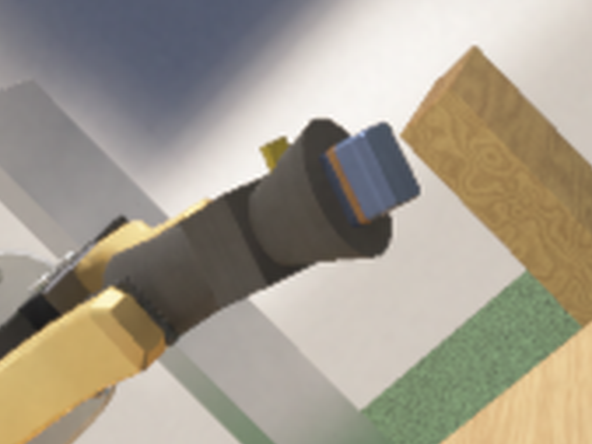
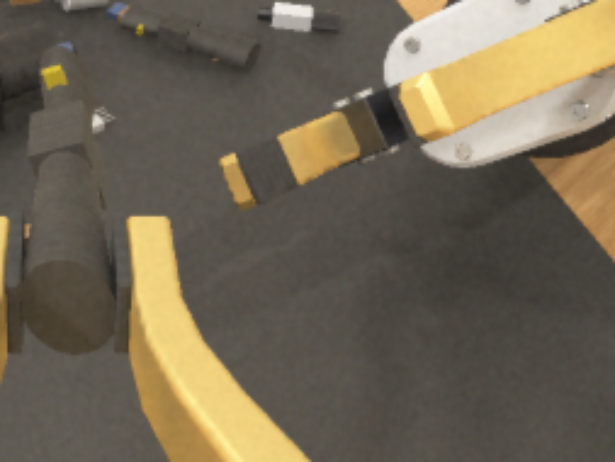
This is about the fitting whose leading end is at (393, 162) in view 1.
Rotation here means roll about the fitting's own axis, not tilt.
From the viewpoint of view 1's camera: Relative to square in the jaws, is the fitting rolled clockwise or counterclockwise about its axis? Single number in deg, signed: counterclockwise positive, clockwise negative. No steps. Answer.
-17
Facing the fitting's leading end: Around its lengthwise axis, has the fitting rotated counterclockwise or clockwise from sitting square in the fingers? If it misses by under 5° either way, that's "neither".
clockwise
